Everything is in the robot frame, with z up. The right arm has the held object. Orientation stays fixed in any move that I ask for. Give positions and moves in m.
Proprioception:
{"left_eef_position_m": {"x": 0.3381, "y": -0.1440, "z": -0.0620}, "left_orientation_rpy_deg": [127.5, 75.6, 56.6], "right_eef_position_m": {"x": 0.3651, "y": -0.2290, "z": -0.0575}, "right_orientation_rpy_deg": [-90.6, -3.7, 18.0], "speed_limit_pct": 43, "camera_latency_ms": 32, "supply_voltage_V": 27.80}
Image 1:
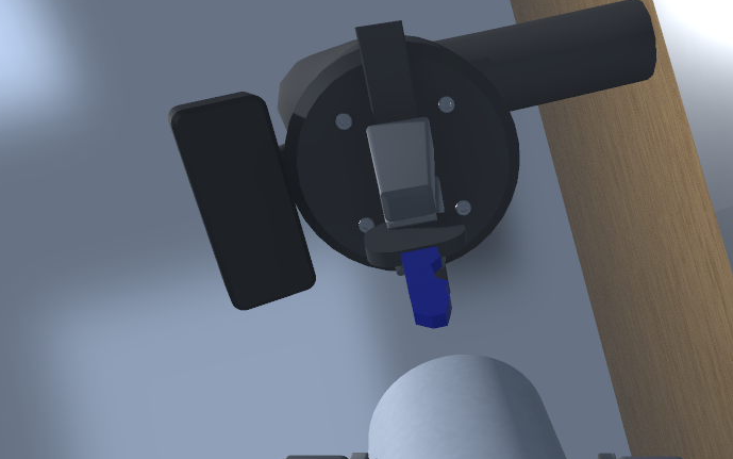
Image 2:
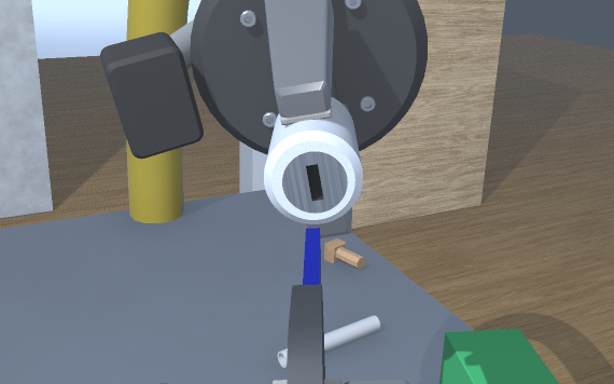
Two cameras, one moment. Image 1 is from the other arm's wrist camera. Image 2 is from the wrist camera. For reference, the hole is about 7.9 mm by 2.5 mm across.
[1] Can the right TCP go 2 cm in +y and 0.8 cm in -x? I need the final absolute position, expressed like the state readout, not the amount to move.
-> {"x": 0.3571, "y": -0.2090, "z": -0.0575}
